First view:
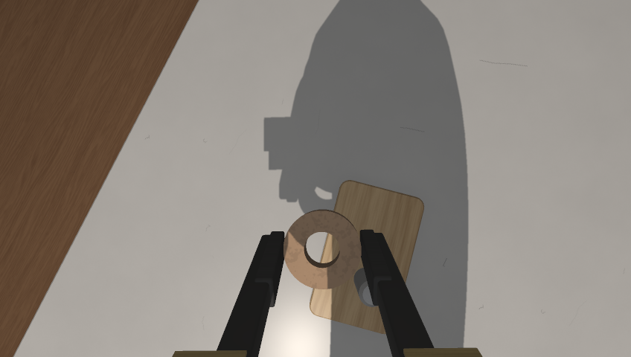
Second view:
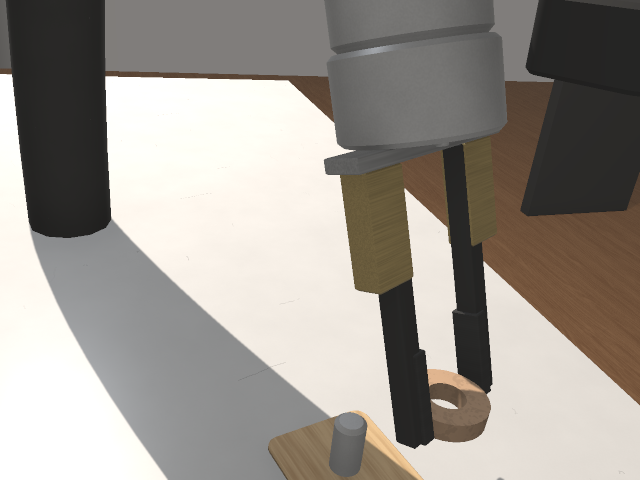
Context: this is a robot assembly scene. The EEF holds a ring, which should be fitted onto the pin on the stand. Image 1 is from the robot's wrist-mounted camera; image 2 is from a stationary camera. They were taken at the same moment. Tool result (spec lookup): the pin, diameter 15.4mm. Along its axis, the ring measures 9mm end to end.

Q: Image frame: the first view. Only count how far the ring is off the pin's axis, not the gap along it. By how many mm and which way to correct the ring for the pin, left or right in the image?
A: 17.8 mm right

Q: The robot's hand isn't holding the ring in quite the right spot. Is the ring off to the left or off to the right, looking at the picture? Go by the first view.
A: It's off to the left.

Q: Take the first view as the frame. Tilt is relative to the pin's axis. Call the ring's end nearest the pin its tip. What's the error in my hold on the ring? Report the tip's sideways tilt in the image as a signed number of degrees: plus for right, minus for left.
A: 4°

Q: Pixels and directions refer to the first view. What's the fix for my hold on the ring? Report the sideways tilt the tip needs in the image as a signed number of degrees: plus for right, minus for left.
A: -4°

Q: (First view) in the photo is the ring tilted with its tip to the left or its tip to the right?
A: right

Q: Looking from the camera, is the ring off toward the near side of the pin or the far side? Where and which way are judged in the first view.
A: Near side

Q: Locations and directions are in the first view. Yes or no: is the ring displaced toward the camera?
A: Yes
